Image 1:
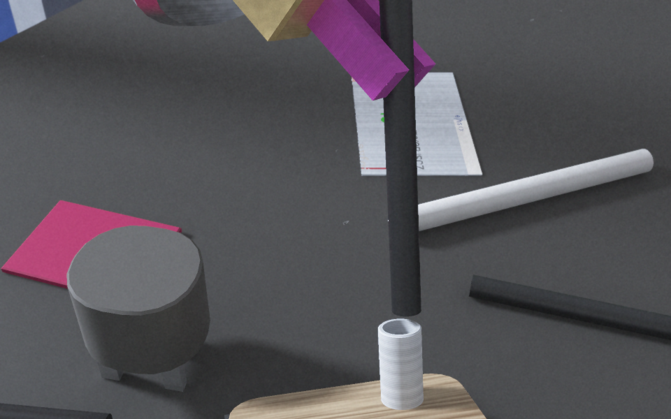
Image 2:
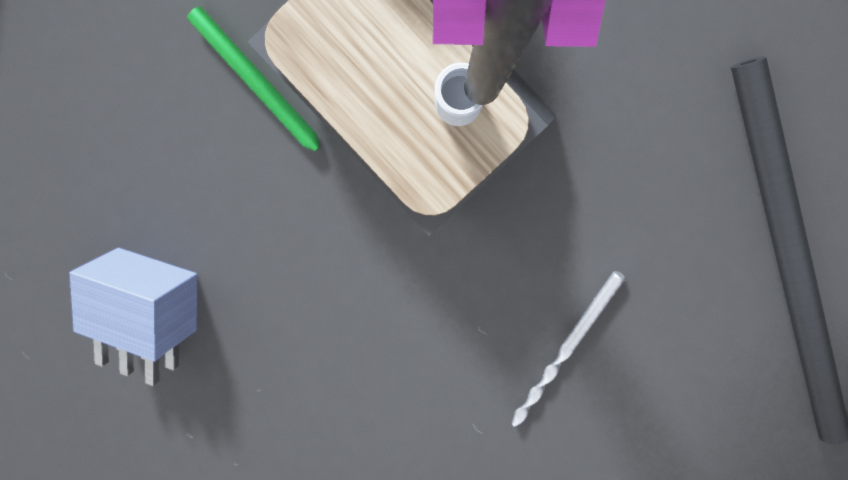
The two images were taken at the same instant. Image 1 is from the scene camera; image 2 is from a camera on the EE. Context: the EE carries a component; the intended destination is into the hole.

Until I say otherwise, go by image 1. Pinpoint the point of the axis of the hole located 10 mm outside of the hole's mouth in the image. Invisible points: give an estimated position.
(398,294)

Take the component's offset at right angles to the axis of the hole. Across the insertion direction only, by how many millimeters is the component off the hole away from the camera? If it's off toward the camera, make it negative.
+4 mm

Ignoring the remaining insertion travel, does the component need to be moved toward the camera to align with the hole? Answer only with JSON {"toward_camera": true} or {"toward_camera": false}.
{"toward_camera": true}

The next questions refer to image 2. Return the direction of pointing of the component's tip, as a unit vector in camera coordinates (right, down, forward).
[0.02, -0.05, 1.00]

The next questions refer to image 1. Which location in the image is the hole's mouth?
(399,327)

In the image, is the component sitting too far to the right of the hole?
Yes

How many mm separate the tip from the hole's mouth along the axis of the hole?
3 mm

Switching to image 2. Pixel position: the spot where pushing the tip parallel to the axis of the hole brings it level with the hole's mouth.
(481,88)

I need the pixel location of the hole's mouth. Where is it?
(461,89)

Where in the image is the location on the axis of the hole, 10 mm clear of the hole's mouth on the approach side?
(462,82)

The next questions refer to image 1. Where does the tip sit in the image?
(406,310)

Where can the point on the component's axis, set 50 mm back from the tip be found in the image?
(400,139)

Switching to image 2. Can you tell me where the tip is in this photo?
(482,86)

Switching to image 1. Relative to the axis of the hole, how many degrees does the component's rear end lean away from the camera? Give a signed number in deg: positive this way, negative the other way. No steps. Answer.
0

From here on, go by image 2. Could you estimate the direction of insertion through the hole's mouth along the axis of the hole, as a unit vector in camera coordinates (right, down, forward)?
[0.02, -0.05, 1.00]

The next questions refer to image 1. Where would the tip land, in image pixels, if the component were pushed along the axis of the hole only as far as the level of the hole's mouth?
(406,320)

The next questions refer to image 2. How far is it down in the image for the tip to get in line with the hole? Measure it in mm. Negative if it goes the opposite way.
0
